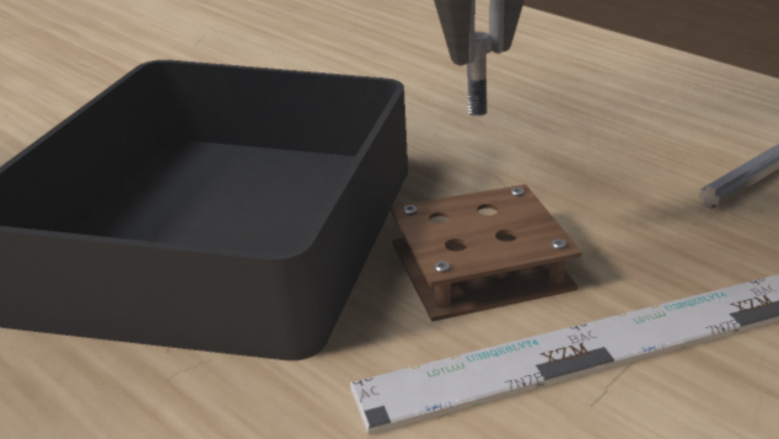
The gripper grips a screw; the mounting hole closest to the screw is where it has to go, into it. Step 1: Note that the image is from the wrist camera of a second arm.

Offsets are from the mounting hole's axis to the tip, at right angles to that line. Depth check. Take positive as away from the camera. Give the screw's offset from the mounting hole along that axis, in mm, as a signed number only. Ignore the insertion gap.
-4.2
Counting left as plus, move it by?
-3.8 mm
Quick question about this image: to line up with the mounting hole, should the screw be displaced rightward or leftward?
It should be displaced rightward.
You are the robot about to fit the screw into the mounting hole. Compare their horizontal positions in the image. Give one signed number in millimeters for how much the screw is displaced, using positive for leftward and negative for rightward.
+3.8 mm
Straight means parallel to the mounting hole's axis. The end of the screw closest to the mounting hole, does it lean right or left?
It leans right.
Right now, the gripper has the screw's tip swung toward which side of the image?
Right
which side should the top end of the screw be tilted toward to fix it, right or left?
right
